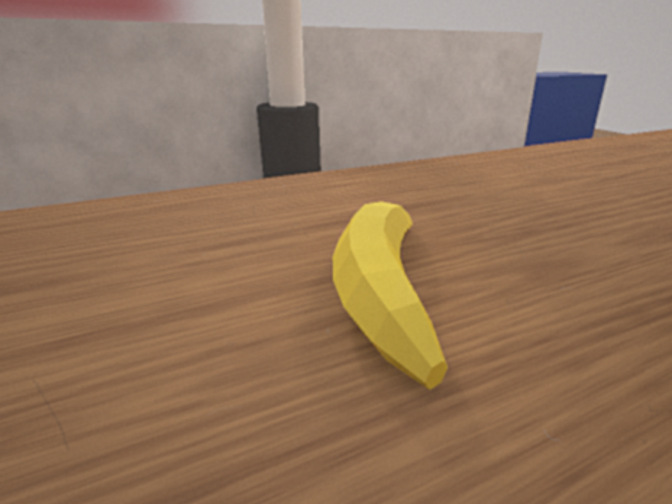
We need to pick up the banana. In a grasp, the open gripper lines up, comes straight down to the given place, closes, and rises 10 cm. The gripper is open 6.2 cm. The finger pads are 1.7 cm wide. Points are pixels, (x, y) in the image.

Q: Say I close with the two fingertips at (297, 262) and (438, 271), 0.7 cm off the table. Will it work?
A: Yes.
